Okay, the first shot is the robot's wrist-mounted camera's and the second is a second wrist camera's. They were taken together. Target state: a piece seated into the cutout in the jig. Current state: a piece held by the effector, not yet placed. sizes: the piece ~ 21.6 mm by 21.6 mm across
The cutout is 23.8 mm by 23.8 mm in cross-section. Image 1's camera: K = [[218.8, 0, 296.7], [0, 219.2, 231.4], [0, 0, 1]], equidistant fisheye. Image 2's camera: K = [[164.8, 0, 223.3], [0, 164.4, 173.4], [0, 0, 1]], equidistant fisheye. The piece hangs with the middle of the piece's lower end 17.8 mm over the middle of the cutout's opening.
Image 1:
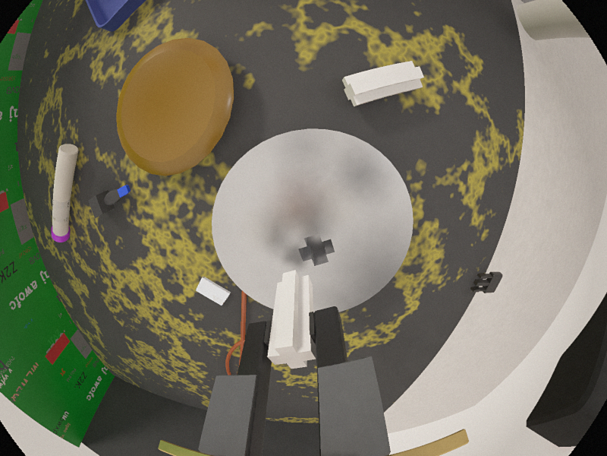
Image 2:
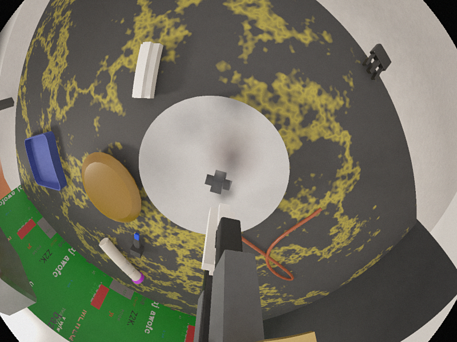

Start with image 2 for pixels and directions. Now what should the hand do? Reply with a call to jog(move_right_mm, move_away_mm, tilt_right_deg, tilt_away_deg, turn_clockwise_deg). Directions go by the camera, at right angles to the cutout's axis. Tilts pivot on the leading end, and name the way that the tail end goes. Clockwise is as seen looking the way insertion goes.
jog(-7.2, -20.4, -3, -2, 0)
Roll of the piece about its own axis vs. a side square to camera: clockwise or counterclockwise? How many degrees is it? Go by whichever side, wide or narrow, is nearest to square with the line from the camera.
clockwise, 13°
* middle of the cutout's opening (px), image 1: (316, 250)
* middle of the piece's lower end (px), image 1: (294, 283)
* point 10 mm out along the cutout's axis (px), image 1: (317, 257)
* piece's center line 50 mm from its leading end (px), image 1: (292, 347)
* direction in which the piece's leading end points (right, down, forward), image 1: [0.02, -0.46, 0.89]
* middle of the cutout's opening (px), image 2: (218, 182)
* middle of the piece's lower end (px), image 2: (221, 213)
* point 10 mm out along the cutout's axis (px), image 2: (217, 188)
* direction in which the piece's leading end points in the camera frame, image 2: [0.02, -0.46, 0.89]
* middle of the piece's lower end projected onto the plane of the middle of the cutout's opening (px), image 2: (223, 201)
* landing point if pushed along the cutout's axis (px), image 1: (295, 269)
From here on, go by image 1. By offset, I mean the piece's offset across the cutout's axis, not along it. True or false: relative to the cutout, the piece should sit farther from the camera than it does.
False
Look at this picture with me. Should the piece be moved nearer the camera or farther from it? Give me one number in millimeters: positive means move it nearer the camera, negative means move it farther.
+14.9 mm
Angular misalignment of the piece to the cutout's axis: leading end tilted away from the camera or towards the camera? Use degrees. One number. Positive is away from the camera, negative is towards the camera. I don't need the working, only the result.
-3
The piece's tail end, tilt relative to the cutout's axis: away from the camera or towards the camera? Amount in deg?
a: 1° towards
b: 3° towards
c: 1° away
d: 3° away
d
